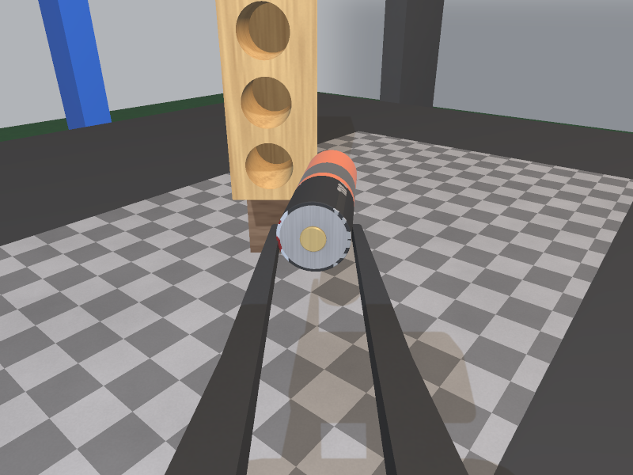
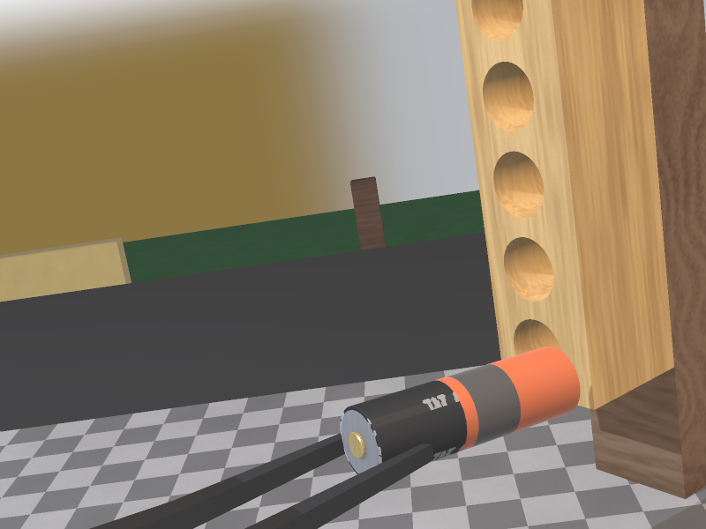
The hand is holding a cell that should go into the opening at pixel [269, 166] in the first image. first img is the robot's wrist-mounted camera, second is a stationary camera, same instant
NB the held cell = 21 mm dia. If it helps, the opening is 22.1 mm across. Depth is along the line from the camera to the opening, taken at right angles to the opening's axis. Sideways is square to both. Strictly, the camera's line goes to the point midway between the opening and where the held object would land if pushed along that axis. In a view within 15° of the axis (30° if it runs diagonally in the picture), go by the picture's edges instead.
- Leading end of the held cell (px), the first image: (331, 174)
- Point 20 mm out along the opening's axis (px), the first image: (264, 181)
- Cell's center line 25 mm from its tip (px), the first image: (326, 191)
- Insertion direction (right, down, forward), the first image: [0.00, -0.44, 0.90]
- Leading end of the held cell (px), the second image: (556, 379)
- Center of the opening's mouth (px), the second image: (537, 350)
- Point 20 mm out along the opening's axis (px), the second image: (495, 370)
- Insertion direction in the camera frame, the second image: [0.79, -0.27, 0.56]
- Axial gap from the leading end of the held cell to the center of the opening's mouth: 21.7 mm
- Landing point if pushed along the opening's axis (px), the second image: (603, 356)
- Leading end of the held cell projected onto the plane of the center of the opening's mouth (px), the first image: (330, 159)
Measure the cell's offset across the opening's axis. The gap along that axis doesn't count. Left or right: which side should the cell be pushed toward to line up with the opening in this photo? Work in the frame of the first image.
left
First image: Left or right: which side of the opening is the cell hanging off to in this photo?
right
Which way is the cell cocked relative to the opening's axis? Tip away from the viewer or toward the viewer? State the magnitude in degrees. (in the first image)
3.2 deg away
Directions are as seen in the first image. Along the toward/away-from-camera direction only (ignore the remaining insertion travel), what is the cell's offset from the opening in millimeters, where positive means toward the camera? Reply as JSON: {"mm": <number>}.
{"mm": 6.7}
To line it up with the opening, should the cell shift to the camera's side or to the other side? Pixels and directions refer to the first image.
the other side
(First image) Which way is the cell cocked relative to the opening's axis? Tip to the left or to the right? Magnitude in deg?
6.4 deg right
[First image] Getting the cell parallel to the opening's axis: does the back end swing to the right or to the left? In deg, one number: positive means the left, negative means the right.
-6.4
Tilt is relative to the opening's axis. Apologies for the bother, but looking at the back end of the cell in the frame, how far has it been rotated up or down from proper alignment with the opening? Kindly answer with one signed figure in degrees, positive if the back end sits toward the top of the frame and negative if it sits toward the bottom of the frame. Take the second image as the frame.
+6.4°
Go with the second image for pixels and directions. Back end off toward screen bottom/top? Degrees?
Toward screen top, 6.4°
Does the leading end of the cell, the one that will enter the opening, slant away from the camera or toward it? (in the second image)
toward
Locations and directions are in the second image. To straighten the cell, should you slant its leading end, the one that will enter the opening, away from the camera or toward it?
away
